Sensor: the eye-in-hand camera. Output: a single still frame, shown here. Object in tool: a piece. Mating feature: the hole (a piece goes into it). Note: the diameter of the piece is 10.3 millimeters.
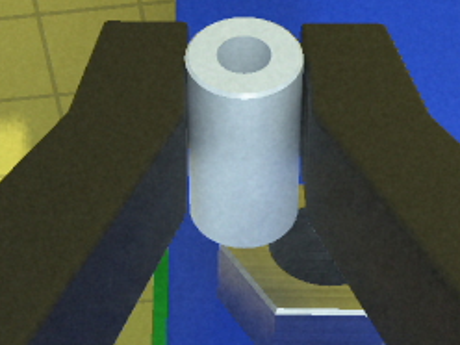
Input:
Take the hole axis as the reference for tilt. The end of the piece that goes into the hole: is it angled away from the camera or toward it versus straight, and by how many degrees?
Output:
Away from the camera, 6°
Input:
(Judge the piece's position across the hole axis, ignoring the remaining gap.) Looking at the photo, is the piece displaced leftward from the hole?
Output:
Yes
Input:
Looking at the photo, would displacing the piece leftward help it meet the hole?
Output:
No
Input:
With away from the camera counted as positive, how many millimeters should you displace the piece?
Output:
2.6 mm
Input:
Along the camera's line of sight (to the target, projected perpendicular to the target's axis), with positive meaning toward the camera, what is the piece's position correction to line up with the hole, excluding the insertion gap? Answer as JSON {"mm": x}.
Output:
{"mm": -2.6}
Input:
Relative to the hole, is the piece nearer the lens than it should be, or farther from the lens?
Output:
Nearer
